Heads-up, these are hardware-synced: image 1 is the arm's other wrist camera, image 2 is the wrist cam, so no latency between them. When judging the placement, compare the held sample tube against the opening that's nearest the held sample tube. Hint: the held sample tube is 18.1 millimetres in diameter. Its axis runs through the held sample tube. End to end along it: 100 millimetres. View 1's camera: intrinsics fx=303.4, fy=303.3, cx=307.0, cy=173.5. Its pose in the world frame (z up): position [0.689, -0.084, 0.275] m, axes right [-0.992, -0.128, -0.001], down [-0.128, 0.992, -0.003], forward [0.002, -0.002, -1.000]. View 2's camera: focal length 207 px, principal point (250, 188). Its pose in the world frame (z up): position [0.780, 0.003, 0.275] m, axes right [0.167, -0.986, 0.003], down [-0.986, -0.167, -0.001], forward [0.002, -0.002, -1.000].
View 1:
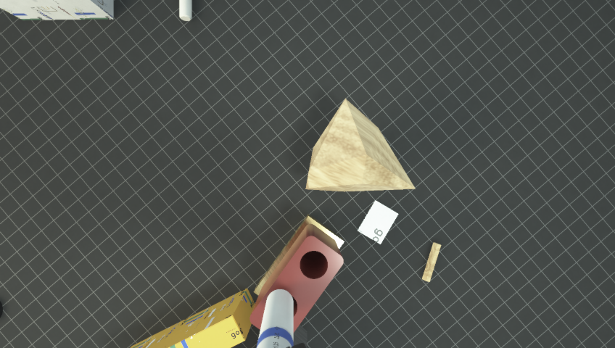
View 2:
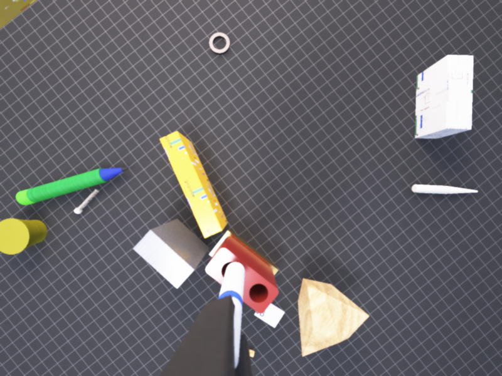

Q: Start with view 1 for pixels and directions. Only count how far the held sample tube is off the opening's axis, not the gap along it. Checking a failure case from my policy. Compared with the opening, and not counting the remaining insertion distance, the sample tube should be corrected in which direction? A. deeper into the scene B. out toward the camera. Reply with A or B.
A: A
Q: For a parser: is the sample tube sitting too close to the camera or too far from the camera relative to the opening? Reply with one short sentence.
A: It is too close to the camera.
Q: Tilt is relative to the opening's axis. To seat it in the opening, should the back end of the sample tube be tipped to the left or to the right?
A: left
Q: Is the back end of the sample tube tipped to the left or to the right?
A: right
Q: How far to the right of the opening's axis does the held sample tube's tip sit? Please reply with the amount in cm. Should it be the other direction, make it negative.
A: -0.30
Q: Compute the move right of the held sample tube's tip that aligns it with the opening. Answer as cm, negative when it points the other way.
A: 0.30
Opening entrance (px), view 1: (283, 307)
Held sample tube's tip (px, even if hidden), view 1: (279, 302)
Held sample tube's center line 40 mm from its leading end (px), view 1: (276, 333)
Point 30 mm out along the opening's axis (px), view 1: (279, 329)
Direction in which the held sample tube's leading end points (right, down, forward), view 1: [-0.05, 0.00, 1.00]
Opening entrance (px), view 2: (230, 271)
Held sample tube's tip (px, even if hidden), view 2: (235, 270)
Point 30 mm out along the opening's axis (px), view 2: (227, 285)
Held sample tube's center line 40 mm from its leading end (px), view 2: (231, 293)
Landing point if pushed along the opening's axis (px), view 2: (235, 269)
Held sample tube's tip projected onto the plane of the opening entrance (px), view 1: (280, 299)
